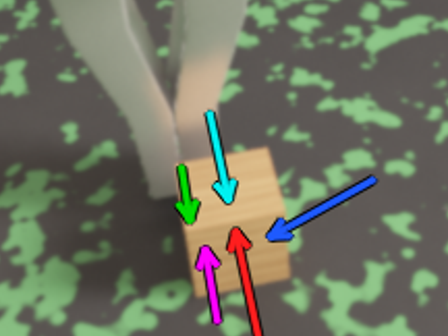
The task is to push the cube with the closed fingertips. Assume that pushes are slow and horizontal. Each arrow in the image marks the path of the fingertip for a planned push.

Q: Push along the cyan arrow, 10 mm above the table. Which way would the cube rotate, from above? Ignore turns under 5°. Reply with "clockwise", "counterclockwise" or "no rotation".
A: no rotation
